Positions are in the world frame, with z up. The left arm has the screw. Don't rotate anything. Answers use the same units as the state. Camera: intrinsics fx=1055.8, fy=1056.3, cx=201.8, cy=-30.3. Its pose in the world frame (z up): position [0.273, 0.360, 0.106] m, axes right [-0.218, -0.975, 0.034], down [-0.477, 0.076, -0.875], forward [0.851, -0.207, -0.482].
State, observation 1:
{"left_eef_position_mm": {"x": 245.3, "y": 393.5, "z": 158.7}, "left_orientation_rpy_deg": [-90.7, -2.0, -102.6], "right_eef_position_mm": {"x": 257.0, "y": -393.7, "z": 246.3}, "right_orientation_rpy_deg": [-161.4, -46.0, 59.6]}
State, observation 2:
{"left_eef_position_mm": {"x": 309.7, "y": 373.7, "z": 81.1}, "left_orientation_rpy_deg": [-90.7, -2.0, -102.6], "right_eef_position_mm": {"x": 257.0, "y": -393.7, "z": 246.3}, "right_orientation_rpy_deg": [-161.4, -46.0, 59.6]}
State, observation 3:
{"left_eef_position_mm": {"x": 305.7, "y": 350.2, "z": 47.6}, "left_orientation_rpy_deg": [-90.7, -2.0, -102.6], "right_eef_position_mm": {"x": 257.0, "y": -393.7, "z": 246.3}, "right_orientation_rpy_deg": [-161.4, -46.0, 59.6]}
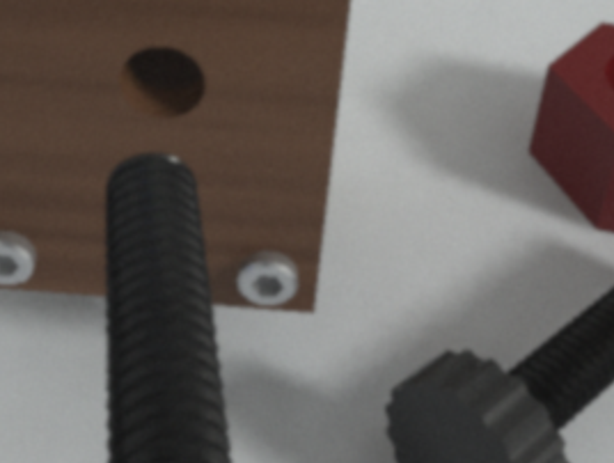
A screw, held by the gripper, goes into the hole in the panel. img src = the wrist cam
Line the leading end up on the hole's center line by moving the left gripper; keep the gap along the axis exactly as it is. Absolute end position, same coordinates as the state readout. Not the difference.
{"x": 305.9, "y": 350.8, "z": 47.2}
